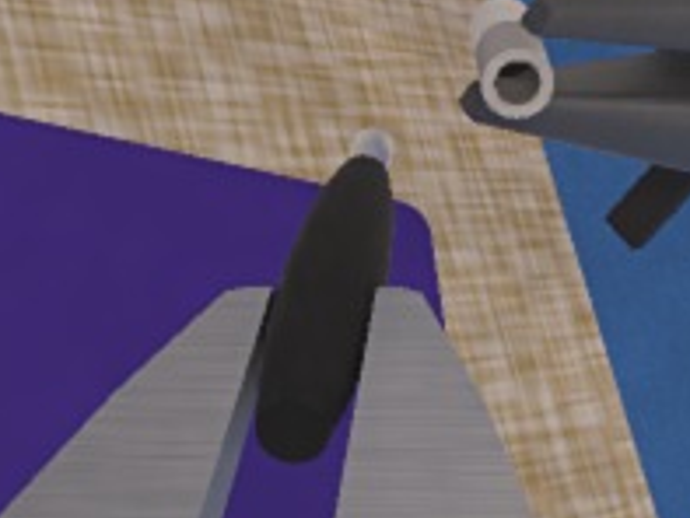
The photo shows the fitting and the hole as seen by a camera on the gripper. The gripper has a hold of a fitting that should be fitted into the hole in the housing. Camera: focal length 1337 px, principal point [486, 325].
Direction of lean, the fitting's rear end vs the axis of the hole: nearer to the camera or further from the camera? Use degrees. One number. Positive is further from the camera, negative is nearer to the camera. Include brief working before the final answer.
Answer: Tip at [373, 147]
50 mm back along its center line: [320, 331]
If it were straight, that would be at [373, 346]
The difference has a component of 20.9 px nearer to the camera
At about 9.44 px/mm, that's 20.9 / 9.44 = 2.2 mm
Its rear end leans asin(2.2 / 50) = 3° that way, so its tip points further from the camera
So: -3
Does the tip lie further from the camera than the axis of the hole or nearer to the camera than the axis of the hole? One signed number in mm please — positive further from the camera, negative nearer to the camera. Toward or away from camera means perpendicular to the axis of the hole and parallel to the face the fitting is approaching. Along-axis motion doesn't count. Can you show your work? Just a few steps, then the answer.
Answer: Tip at [373, 147], hole at [517, 83]
Gap along the axis ≈ 4.5 mm
Pushed straight in, it lands at [373, 134]
Its miss has a component of 30.7 px further from the camera
Scale that way ≈ 7.46 px/mm
Offset = 30.7 / 7.46 = 4.1 mm
So: 4.1
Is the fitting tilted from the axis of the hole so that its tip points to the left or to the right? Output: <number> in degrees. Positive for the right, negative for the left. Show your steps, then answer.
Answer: Tip at [373, 147]
50 mm back along its center line: [320, 331]
If it were straight, that would be at [373, 346]
The difference has a component of 49.0 px to the left
At about 10.83 px/mm, that's 49.0 / 10.83 = 4.5 mm
Its rear end leans asin(4.5 / 50) = 5° that way, so its tip points to the right
So: 5
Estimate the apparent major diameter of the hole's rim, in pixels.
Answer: 46 px
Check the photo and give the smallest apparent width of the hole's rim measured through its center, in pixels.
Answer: 44 px
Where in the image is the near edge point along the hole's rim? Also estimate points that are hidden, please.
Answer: [515, 61]
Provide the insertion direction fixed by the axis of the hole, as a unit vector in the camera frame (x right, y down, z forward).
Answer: [-0.07, -0.49, 0.87]
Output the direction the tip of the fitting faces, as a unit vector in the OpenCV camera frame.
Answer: [0.02, -0.46, 0.89]
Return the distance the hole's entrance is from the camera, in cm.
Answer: 17.2 cm
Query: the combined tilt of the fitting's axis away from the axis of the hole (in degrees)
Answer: 6°
